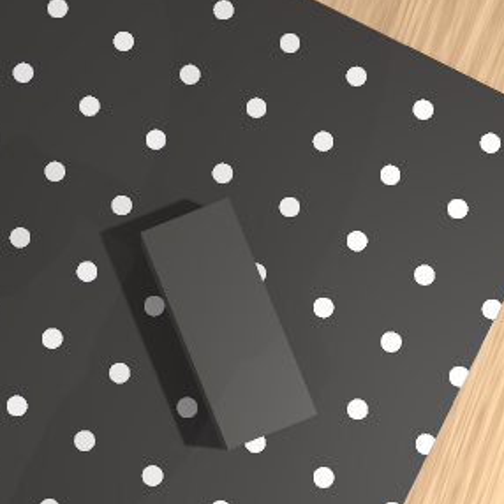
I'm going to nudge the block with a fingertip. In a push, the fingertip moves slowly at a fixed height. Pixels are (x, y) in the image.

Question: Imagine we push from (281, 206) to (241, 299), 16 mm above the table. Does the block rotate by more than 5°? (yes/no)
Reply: yes
